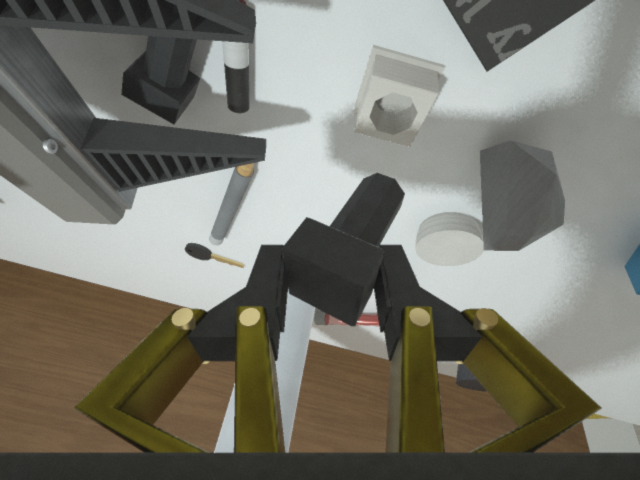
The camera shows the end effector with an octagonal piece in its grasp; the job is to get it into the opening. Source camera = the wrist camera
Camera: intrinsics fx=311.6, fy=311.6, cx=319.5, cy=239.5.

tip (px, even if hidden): (382, 191)
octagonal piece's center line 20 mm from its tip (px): (358, 229)
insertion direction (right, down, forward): [0.17, -0.81, 0.56]
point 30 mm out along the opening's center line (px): (389, 164)
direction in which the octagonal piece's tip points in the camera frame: [0.49, -0.69, 0.53]
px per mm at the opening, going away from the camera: 2.2
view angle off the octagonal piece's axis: 44 deg
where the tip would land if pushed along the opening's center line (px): (388, 126)
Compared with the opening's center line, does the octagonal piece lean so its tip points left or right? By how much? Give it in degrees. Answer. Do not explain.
19 deg right
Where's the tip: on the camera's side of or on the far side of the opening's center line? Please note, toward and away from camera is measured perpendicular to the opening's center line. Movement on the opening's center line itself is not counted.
far side
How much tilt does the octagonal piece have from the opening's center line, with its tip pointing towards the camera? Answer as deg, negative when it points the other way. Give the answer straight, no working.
-5
